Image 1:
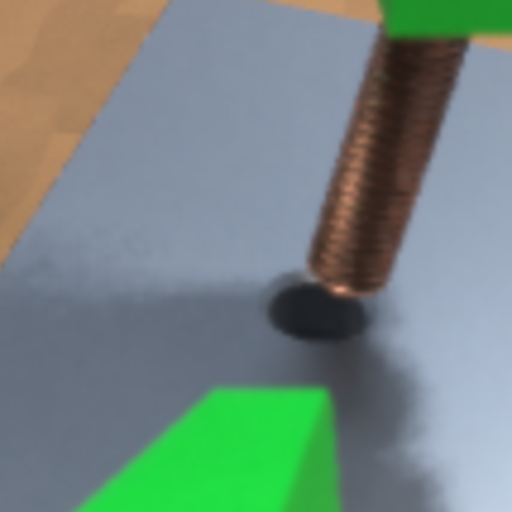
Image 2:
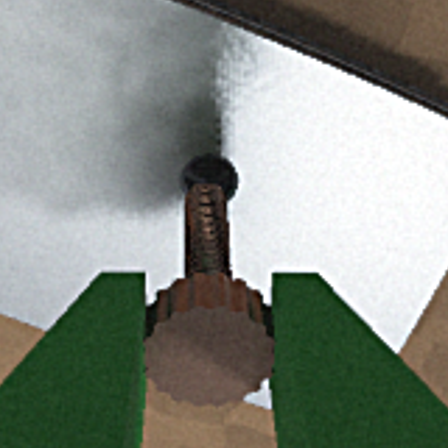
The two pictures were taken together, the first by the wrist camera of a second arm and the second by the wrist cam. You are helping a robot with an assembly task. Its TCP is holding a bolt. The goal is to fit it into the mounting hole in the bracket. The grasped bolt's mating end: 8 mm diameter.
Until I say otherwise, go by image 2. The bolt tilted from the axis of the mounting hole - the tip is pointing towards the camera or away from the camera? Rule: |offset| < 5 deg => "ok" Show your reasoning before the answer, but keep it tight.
If it were straight, the bolt would be seen about 20° from end-on
It's seen about 31° from end-on
Its rear end leans 31 - 20 = 11° away from the camera, so its tip points towards the camera
Answer: Towards

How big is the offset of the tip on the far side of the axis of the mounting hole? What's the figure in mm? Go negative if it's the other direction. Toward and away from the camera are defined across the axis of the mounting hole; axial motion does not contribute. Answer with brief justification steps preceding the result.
Image 2: tip at x=205, y=200, mounting hole at x=209, y=181
Image 1: tip at x=347, y=272, mounting hole at x=317, y=305
Let g be the gap along the axis, d the offset away from image 2's camera, and s the offset to the right in image 2
s ≈ -0.9 mm
In image 2 it looks 3.5 mm out along the axis: 0.33 g + 0.95 d + 0.01 s = 3.5
In image 1 it looks 3.2 mm out along the axis: 0.79 g + 0.16 d + 0.6 s = 3.2
Solving: g = 4.3 mm, d = 2.2 mm
Answer: 2.2
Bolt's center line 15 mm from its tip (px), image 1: x=390, y=137
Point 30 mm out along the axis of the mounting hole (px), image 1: x=342, y=24
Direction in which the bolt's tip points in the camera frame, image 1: [-0.31, 0.77, 0.56]
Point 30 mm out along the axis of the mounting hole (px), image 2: x=213, y=245
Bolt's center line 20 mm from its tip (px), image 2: x=207, y=263
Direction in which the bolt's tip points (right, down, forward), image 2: [0.04, -0.56, 0.83]
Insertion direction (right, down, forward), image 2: [0.04, -0.40, 0.91]
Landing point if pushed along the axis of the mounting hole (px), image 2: x=205, y=192
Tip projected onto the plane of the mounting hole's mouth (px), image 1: x=343, y=309
